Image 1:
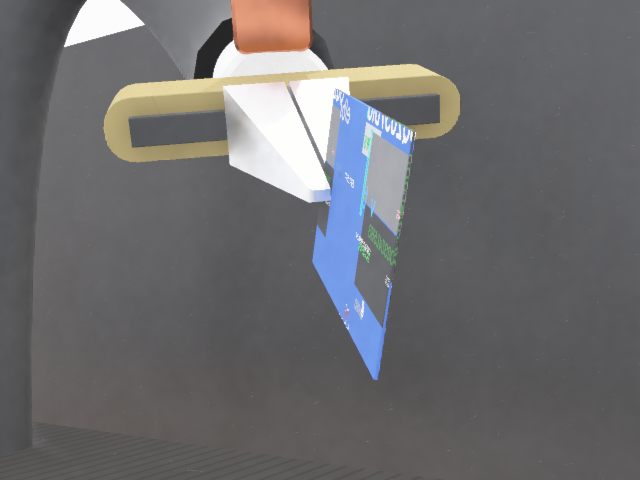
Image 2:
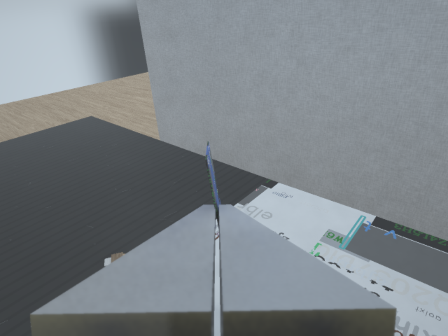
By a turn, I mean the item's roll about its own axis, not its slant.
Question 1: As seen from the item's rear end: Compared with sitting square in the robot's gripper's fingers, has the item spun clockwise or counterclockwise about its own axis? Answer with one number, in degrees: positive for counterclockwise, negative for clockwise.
11
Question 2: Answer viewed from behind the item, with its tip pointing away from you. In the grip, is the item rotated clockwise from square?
No
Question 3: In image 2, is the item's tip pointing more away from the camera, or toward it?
Away
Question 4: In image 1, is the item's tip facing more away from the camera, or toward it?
Toward
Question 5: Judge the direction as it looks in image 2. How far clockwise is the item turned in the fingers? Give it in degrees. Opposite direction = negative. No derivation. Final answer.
-11
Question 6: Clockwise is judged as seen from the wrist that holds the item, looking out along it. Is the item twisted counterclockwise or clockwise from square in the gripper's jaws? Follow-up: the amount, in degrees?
Counterclockwise, 11°
